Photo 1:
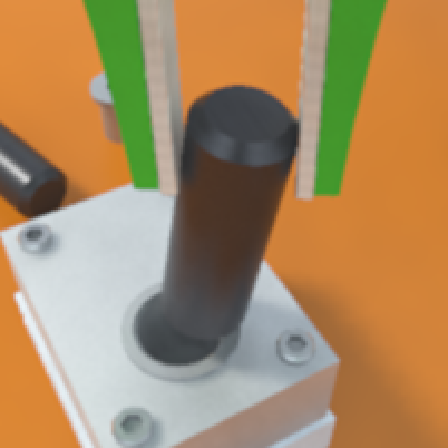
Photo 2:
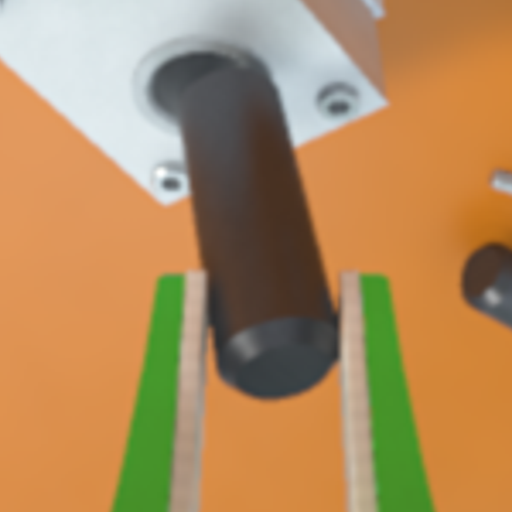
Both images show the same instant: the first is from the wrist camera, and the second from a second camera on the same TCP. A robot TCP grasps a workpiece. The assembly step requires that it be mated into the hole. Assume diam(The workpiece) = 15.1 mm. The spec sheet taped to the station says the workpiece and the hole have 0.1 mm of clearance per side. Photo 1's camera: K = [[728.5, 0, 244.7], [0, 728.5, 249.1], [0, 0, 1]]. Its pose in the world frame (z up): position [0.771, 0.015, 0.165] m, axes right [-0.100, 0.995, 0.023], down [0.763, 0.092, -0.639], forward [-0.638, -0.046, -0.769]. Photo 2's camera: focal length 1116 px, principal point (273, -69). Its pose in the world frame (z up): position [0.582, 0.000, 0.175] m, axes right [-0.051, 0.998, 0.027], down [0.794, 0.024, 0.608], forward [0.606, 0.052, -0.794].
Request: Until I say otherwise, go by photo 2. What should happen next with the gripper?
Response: Tilt the workpiece's rear end 9 degrees left, pivoting on its tip. Shift the workpiece 3.6 mm left and 2.1 mm farther from the camera. Then slide it straight in.
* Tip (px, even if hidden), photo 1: (202, 308)
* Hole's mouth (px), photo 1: (180, 325)
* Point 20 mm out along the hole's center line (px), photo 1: (175, 252)
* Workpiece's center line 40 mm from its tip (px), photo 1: (241, 136)
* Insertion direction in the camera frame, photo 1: [-0.02, 0.64, 0.77]
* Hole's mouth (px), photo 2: (202, 92)
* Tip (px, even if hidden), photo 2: (227, 96)
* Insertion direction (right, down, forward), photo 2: [-0.03, -0.61, 0.79]
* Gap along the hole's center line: 2.8 mm
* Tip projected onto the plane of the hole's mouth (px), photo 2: (227, 82)
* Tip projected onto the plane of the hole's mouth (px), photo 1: (203, 317)
